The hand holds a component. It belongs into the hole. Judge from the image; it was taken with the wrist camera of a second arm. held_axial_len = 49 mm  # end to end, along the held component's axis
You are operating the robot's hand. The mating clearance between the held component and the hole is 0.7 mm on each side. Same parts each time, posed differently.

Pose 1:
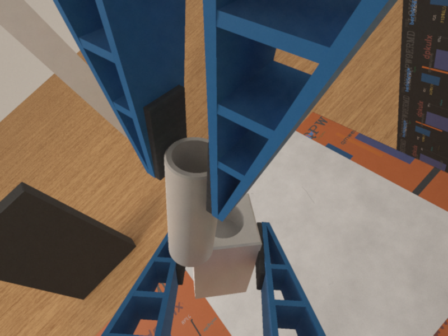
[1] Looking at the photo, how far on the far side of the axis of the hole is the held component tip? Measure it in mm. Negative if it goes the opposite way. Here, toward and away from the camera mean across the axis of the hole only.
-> -14.8
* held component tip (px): [191, 246]

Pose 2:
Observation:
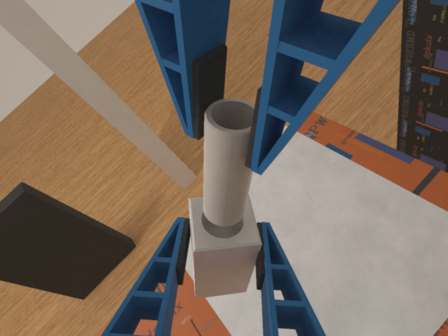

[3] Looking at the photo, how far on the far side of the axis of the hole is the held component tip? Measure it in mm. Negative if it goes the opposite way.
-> 0.0
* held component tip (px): [224, 208]

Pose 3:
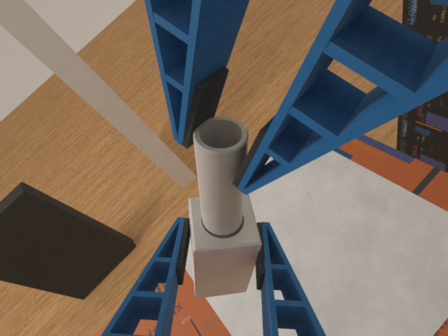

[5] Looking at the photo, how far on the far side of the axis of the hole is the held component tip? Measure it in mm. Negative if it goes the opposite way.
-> 0.2
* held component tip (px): [222, 217]
